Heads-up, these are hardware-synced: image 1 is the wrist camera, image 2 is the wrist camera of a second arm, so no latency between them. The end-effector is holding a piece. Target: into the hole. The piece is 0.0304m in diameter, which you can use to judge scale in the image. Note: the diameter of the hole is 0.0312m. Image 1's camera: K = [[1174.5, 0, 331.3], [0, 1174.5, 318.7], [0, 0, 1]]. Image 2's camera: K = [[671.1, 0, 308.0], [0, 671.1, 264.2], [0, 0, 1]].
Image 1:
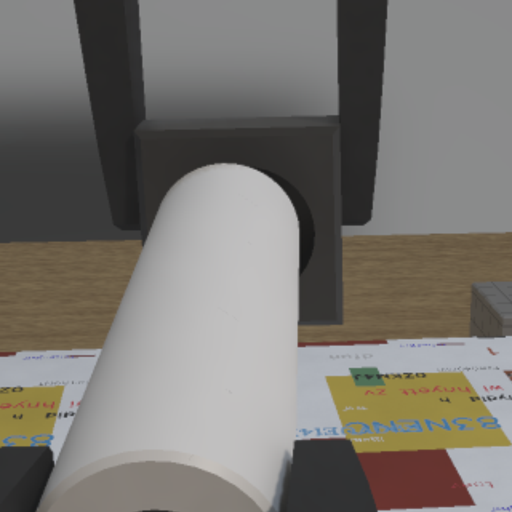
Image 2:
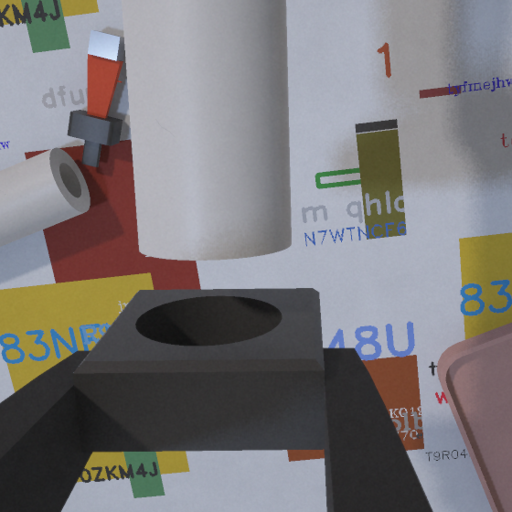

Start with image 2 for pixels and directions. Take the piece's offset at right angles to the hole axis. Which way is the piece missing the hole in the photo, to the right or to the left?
It's missing it to the right.
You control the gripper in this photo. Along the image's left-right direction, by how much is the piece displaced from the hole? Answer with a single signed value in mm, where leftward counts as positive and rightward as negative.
-2.1 mm
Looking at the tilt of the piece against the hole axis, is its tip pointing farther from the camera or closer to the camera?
closer
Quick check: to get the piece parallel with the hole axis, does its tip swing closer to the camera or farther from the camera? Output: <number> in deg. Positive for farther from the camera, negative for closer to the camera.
4
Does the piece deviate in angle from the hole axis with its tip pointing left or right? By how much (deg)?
0°
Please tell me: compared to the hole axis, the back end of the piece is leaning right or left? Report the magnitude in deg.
0°
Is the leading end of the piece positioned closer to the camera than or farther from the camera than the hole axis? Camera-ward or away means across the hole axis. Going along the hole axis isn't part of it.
closer
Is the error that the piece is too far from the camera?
No
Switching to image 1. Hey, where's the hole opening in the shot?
(246, 234)
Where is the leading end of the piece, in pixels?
(227, 233)
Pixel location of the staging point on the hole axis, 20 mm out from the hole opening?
(240, 257)
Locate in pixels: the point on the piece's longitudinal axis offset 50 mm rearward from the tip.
(209, 322)
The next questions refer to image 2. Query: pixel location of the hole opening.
(209, 318)
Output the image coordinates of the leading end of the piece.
(216, 245)
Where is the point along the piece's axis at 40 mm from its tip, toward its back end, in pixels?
(206, 37)
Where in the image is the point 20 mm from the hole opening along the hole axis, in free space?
(205, 227)
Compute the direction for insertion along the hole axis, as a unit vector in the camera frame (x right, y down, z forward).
[0.01, 0.96, 0.27]
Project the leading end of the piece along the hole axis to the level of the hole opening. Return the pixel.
(220, 325)
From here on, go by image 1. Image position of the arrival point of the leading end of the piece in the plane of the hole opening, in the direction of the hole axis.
(232, 215)
